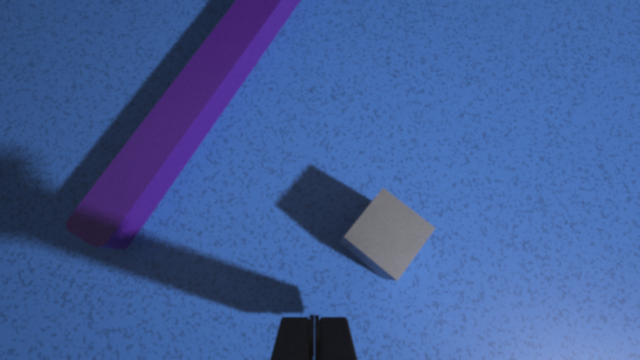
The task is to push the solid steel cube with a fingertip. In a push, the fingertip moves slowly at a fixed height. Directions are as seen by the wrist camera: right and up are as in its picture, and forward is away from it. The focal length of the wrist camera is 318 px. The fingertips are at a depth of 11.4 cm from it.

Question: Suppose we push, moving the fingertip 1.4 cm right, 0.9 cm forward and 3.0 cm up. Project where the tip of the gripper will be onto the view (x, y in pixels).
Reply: (351, 238)

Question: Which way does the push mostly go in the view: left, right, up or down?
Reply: up

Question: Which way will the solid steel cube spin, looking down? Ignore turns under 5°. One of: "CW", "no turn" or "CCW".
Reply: CW
